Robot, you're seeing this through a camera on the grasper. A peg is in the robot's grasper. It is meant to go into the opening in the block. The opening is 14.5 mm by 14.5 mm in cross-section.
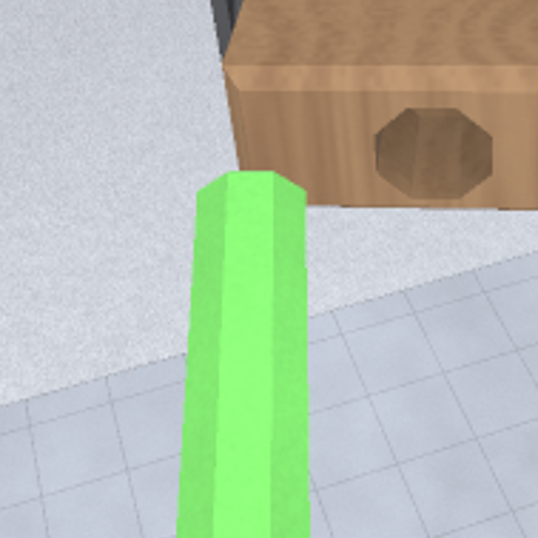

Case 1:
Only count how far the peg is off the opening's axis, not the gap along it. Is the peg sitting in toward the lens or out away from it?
out
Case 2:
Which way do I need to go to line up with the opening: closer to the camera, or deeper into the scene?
Closer to the camera.
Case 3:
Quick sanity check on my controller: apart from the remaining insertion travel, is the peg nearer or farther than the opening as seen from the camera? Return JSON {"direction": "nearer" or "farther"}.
{"direction": "farther"}
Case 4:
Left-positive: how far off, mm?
21 mm
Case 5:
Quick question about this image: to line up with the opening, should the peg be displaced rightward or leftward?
It should be displaced rightward.
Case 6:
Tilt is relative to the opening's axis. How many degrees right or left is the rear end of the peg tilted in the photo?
10° right.
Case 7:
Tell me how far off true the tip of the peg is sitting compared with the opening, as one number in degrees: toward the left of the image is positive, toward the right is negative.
10°
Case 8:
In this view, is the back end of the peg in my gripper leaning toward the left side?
No
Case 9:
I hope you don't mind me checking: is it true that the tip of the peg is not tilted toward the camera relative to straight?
No
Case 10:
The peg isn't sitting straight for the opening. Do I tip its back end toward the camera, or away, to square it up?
Toward
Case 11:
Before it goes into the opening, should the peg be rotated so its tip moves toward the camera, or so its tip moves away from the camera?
It should be rotated so its tip moves away from the camera.
